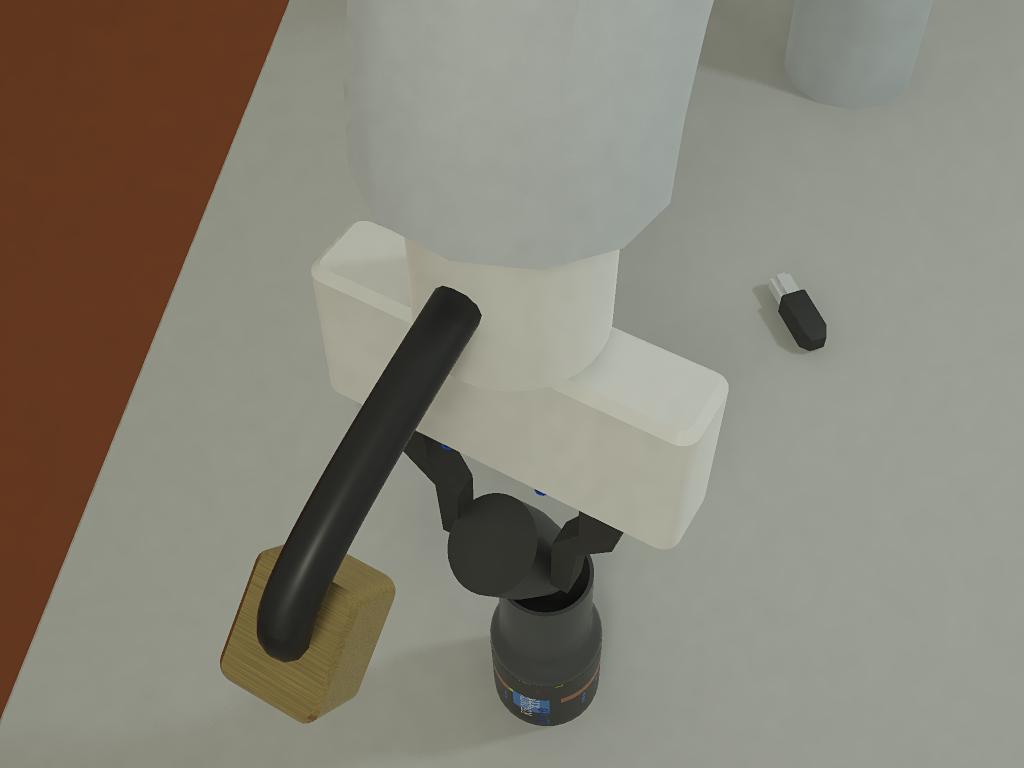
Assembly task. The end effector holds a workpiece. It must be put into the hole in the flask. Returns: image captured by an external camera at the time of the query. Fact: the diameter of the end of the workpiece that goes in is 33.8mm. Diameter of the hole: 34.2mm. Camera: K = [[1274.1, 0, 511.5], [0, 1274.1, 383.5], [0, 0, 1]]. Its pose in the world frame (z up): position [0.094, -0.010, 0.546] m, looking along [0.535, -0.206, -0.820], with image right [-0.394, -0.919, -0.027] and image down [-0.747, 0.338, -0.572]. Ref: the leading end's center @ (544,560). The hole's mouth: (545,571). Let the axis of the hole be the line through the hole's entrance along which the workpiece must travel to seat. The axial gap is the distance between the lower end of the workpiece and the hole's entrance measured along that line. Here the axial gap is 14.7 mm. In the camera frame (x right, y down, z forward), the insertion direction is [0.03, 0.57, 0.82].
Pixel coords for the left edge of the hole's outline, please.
(501,571)
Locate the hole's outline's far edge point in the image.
(544,532)
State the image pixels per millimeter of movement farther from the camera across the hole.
2.4
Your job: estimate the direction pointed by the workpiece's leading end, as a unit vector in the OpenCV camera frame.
[0.48, 0.26, 0.84]
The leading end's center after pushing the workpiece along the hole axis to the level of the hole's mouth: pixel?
(544,577)
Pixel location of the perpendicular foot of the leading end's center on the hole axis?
(545,553)
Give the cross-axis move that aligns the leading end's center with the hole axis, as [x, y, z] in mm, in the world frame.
[2.3, -1.3, 0.0]
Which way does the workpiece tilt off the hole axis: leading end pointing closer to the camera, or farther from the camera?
Farther
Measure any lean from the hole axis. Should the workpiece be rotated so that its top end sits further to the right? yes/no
yes
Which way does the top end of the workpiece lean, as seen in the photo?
Left
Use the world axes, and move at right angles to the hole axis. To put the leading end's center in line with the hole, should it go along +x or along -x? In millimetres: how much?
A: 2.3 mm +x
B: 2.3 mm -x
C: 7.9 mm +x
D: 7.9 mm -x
A
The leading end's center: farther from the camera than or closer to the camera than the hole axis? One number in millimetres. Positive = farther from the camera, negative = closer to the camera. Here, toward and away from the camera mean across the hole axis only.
-2.6
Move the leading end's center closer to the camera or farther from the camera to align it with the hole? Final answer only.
Farther
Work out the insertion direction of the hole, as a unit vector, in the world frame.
[0.00, 0.00, -1.00]
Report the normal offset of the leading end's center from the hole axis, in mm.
2.7 mm
